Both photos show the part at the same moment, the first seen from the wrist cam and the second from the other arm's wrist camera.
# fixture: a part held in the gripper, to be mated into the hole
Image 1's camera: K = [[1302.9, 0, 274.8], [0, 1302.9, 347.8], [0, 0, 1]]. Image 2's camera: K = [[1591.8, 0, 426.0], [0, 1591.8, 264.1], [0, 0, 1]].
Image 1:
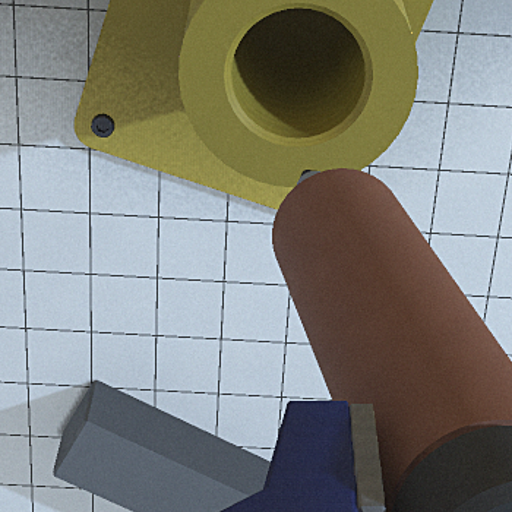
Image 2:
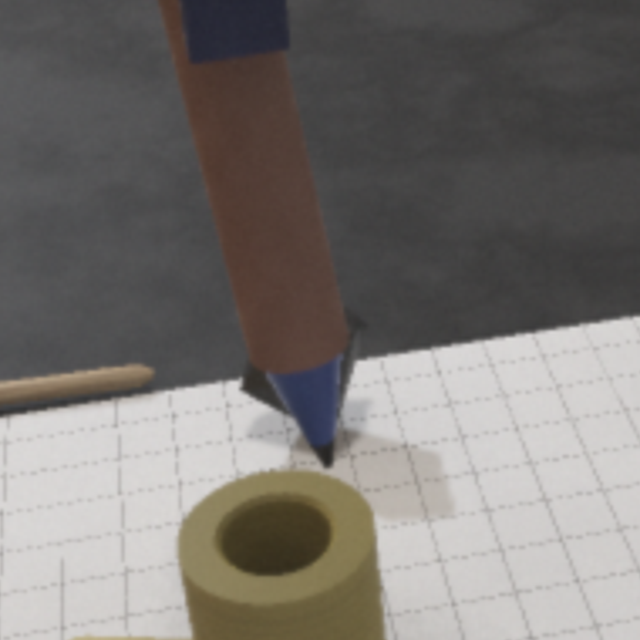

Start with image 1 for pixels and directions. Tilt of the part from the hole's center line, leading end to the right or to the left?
left
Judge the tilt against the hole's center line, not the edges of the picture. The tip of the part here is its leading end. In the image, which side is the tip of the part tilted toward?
Left
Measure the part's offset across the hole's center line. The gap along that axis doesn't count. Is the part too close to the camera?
No.
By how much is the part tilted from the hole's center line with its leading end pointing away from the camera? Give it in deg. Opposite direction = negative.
5
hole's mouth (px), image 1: (298, 77)
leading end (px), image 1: (307, 175)
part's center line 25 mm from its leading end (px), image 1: (339, 236)
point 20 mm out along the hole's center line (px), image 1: (300, 126)
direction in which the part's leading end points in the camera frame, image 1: [-0.14, -0.42, 0.89]
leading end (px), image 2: (328, 466)
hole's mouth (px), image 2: (276, 533)
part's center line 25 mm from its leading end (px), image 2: (298, 341)
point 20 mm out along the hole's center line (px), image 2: (263, 444)
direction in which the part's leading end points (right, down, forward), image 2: [0.18, 0.89, 0.42]
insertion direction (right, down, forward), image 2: [0.05, 0.84, 0.53]
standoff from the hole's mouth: 11.4 mm
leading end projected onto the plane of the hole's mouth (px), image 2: (333, 516)
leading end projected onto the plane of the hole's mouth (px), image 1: (305, 145)
